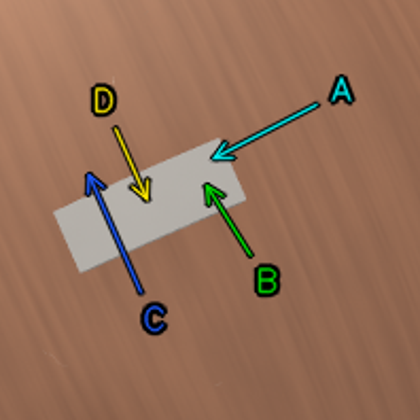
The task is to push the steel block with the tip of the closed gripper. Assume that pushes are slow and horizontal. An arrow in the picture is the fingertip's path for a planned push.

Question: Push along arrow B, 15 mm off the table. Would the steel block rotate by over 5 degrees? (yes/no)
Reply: yes
